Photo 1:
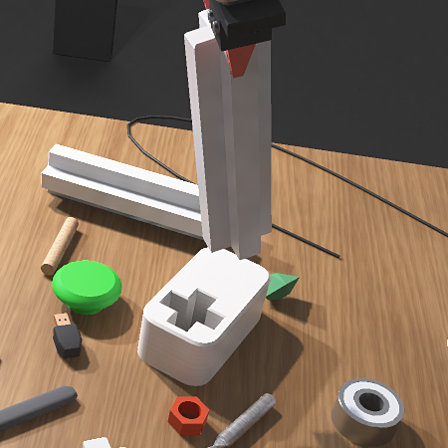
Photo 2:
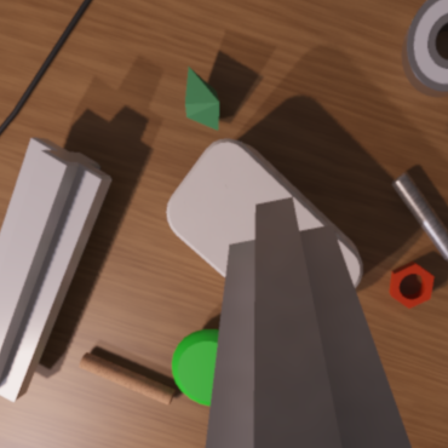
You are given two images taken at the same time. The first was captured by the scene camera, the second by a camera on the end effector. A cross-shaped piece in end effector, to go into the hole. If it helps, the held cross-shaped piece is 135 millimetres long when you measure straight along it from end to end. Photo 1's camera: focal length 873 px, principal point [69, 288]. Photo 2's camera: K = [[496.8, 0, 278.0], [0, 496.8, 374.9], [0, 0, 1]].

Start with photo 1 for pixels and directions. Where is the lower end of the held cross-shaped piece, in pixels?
[237, 236]

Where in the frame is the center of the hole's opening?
[192, 309]

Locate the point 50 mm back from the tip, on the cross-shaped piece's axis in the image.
[233, 169]

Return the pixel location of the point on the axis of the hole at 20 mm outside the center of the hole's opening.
[198, 283]

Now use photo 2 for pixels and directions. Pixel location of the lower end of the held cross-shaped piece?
[283, 250]

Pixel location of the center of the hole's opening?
[297, 273]

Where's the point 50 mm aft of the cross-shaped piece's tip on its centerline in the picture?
[291, 324]

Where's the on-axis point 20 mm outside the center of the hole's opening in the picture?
[295, 282]

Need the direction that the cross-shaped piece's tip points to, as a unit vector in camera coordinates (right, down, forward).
[-0.04, -0.59, 0.81]

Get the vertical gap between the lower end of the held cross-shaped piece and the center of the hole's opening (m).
0.0519 m

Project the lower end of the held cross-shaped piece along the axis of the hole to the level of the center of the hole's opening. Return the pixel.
[293, 234]

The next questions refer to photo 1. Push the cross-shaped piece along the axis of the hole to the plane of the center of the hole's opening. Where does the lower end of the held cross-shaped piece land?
[220, 306]

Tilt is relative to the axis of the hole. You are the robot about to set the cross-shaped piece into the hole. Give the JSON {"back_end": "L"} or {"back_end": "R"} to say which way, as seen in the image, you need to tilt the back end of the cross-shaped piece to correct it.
{"back_end": "R"}

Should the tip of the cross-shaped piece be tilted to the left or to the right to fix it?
The tip should be tilted to the left.

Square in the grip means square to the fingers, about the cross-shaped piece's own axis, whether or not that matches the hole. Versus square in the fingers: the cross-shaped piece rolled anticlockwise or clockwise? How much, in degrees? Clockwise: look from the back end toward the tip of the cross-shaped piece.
anticlockwise, 9 degrees

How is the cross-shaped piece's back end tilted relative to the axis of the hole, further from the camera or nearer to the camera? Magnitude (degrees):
nearer, 12 degrees

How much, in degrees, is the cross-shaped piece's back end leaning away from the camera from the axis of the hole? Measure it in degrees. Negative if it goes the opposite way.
-12

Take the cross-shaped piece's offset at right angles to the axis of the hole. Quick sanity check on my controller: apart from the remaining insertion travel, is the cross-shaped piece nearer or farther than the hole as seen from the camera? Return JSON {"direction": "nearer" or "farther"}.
{"direction": "farther"}

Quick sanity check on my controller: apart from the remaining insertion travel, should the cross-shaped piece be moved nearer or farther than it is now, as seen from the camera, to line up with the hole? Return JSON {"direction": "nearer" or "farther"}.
{"direction": "nearer"}

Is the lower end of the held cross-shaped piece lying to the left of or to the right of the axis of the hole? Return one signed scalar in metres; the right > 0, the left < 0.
0.0153

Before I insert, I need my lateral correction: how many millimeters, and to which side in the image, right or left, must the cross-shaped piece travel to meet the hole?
15.3 mm, left
